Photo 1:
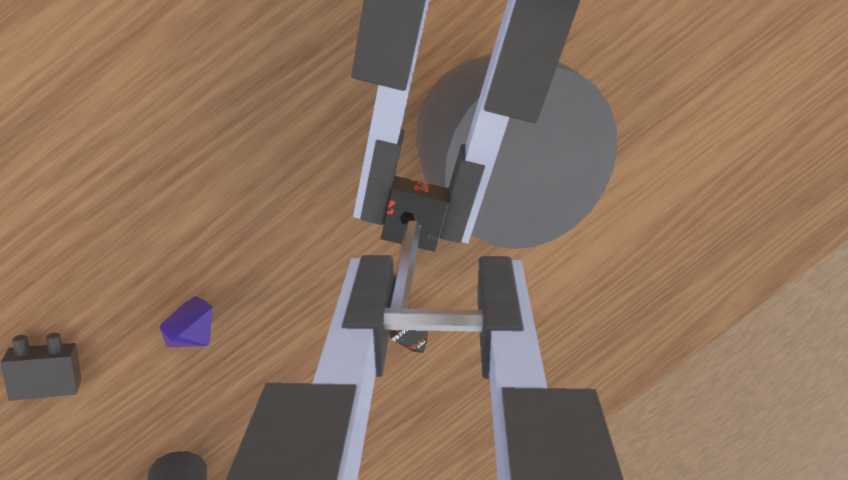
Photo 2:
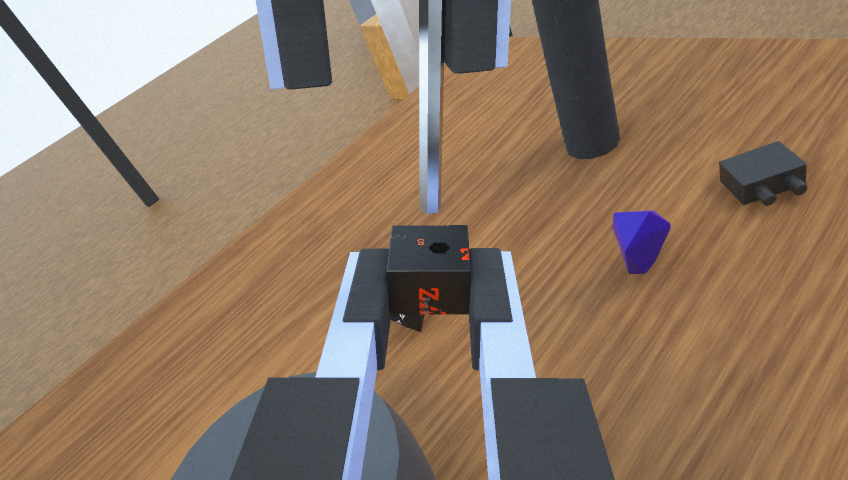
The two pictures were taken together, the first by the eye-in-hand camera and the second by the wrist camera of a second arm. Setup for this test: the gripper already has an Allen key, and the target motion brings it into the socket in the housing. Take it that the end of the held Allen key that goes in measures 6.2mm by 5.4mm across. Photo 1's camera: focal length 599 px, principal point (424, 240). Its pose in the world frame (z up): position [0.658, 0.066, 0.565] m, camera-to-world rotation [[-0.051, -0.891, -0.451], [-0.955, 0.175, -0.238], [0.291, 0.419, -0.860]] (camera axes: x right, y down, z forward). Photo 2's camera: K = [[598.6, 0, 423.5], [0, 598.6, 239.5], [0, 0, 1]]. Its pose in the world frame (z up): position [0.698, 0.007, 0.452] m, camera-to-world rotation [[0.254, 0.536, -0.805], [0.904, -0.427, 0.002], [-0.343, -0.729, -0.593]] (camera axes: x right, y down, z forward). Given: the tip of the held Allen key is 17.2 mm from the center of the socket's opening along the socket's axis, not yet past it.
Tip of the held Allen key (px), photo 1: (413, 226)
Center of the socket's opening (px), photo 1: (407, 218)
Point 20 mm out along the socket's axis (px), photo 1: (404, 238)
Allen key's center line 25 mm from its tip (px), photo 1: (408, 252)
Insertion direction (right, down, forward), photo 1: [0.04, -0.43, 0.90]
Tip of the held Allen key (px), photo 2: (430, 209)
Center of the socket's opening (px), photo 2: (439, 247)
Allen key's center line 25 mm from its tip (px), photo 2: (431, 130)
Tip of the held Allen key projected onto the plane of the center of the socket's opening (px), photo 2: (431, 256)
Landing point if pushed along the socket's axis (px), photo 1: (415, 210)

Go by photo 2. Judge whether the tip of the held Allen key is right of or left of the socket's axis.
Left

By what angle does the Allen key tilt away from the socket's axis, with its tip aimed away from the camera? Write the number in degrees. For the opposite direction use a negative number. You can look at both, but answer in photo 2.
+2

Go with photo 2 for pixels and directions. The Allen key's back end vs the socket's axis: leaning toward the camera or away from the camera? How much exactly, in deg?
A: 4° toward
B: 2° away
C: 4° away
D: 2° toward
D

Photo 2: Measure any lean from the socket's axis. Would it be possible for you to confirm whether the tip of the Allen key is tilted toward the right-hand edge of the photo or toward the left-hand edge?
It is tilted toward the left-hand edge.

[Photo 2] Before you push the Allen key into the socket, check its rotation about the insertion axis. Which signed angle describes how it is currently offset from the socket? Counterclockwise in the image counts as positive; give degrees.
+14°

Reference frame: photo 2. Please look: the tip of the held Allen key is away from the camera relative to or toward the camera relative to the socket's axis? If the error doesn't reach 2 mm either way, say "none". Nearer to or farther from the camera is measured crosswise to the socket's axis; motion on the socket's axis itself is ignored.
Toward

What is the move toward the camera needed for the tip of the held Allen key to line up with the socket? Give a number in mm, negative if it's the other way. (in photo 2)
-4
